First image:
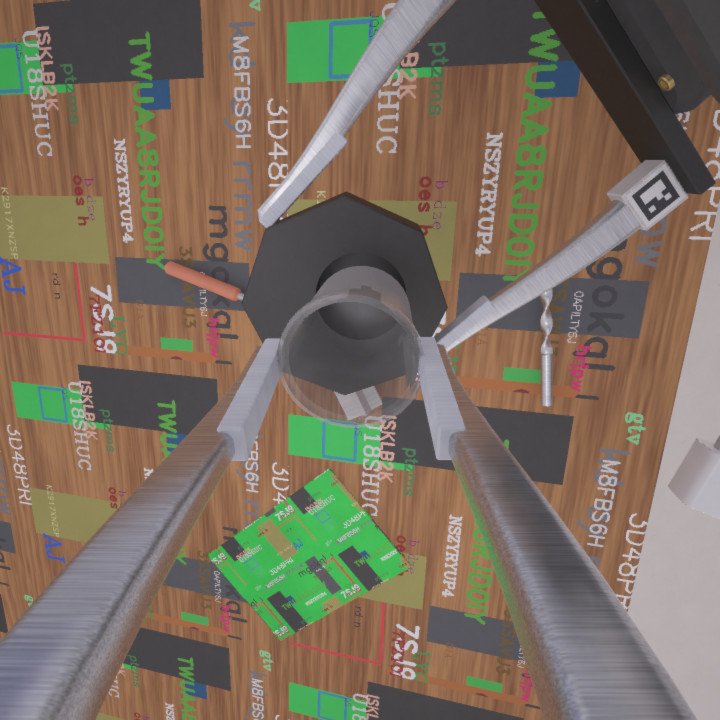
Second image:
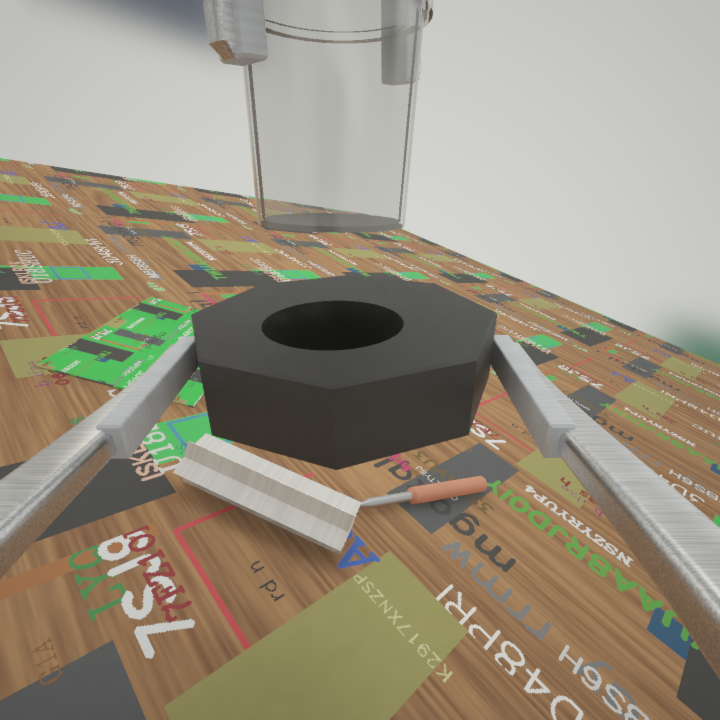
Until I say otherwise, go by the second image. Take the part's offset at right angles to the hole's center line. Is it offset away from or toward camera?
Toward
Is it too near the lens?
Yes
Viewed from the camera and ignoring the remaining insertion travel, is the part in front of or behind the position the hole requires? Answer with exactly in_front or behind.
in_front
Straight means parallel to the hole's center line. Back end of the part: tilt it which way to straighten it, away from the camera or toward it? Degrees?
Toward the camera, 2°
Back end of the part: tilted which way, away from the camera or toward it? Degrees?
Away from the camera, 2°
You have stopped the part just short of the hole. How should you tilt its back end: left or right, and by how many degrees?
Left, 2°
